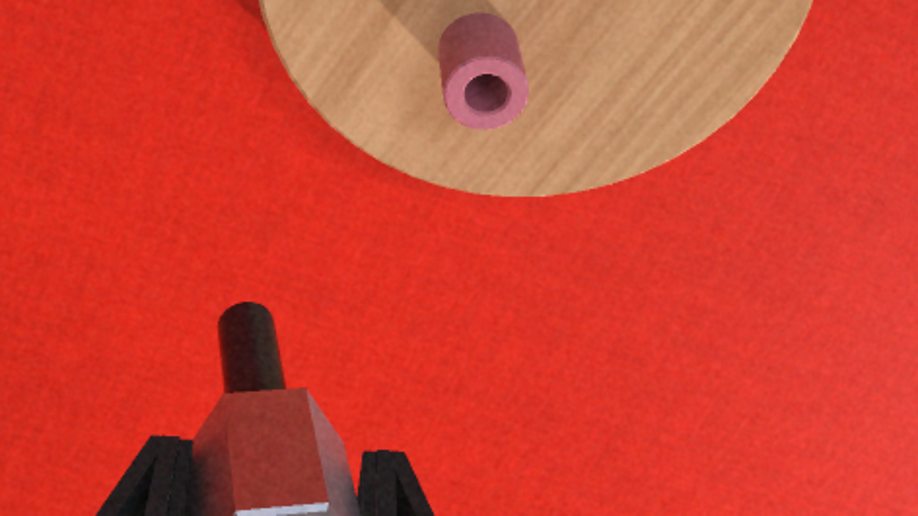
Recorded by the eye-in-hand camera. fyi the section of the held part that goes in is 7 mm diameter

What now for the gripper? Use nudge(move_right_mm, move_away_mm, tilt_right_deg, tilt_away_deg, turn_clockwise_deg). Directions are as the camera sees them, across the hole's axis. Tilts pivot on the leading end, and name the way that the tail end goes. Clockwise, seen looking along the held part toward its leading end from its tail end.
nudge(35.4, 5.8, -9, 7, 0)

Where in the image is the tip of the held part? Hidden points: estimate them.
(245, 322)

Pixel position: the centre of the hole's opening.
(486, 94)

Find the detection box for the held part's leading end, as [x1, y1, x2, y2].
[224, 304, 266, 340]

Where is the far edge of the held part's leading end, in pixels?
(247, 340)

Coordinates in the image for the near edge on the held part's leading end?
(243, 304)

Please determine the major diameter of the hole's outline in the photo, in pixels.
44

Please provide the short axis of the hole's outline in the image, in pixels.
38

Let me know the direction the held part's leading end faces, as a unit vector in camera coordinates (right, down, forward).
[-0.19, -0.37, 0.91]

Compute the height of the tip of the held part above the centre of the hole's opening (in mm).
62

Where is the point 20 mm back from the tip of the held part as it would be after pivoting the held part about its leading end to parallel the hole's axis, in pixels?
(231, 443)

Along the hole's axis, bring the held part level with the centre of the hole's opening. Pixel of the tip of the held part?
(273, 72)

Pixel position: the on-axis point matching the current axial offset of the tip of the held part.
(530, 347)
